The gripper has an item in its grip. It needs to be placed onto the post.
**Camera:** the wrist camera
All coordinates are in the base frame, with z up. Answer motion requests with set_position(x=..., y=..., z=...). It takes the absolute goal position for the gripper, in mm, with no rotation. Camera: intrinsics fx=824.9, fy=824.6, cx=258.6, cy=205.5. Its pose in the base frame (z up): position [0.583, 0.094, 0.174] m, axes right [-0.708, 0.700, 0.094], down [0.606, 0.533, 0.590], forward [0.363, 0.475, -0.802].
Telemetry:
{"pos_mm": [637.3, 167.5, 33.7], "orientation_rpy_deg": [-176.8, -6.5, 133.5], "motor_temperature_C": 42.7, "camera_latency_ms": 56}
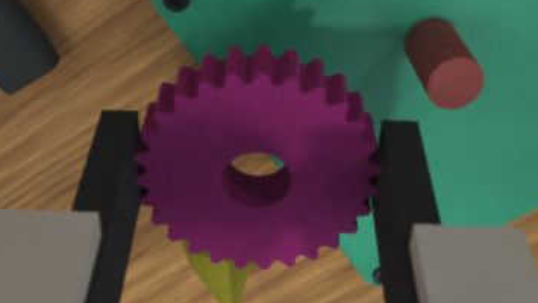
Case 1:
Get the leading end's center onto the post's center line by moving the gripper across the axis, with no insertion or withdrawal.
set_position(x=600.7, y=190.0, z=33.7)

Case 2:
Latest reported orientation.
[-176.8, -6.5, 133.5]
